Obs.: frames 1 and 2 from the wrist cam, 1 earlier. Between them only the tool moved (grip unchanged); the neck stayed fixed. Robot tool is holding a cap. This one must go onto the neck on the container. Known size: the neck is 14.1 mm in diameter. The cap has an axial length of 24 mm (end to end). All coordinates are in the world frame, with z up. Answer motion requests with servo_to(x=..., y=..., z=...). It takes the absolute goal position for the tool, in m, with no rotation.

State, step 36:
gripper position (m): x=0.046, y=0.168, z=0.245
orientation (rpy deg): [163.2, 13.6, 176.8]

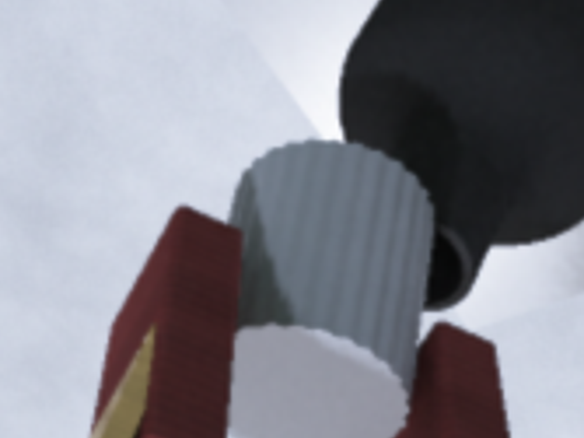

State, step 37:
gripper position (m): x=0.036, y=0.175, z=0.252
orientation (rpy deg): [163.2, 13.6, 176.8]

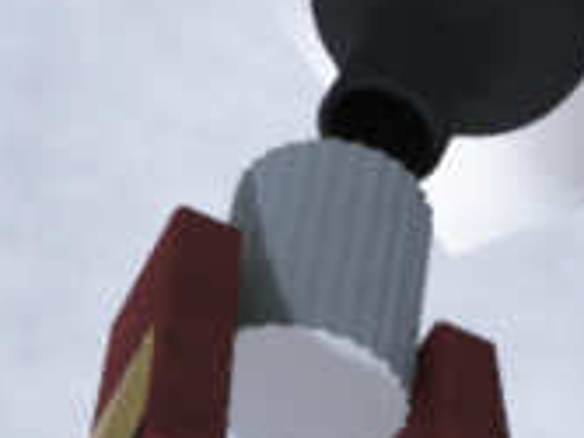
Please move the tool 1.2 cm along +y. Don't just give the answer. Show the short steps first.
Now at x=0.036, y=0.175, z=0.252
Move by x=0.000, y=0.012, z=0.000
x: 0.036 + 0.000 = 0.036
y: 0.175 + 0.012 = 0.187
z: 0.252 + 0.000 = 0.252
Answer: servo_to(x=0.036, y=0.187, z=0.252)
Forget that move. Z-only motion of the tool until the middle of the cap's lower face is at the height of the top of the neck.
servo_to(x=0.036, y=0.175, z=0.242)
